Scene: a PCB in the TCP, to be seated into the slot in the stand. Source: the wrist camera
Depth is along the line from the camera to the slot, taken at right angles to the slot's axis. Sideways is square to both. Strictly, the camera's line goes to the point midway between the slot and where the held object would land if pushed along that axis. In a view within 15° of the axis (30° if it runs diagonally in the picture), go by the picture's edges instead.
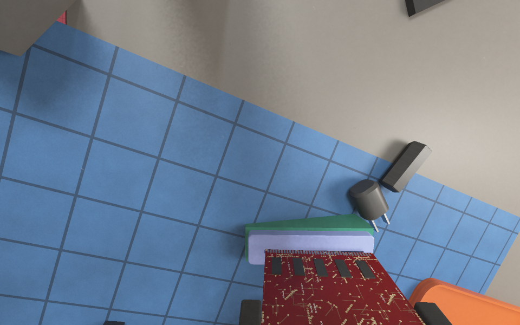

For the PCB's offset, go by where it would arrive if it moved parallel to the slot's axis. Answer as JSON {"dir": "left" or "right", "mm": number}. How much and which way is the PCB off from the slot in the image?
{"dir": "right", "mm": 3.2}
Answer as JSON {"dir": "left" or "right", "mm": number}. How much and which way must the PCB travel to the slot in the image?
{"dir": "left", "mm": 3.2}
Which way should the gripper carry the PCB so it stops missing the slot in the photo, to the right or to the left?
It should carry it to the left.
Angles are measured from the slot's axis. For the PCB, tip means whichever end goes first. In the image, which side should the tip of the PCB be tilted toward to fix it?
Left
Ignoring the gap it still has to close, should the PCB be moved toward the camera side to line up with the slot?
No
